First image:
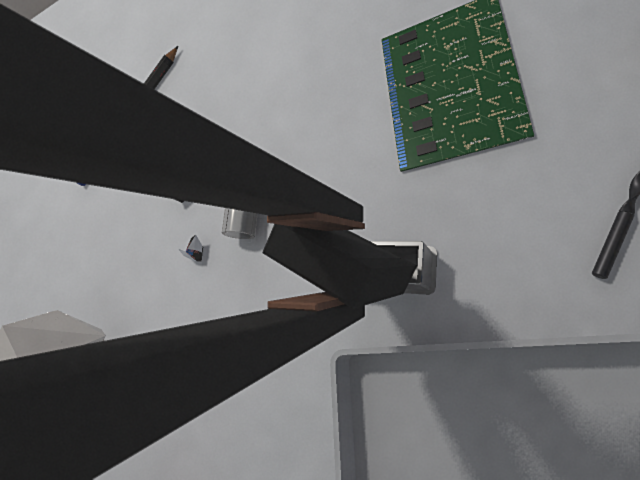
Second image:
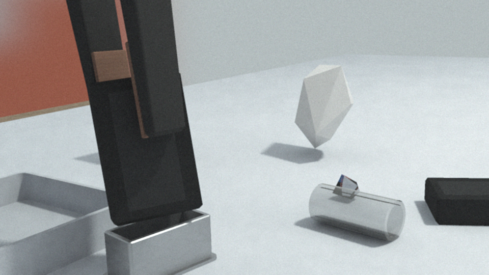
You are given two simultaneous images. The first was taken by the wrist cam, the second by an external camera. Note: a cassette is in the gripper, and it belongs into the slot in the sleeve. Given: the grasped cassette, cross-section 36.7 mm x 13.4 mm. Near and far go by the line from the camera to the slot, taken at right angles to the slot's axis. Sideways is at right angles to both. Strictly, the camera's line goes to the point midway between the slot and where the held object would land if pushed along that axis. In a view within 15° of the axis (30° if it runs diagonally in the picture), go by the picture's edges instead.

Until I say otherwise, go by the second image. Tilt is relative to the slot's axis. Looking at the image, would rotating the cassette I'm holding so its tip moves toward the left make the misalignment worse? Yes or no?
No
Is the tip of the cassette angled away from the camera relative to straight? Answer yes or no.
no
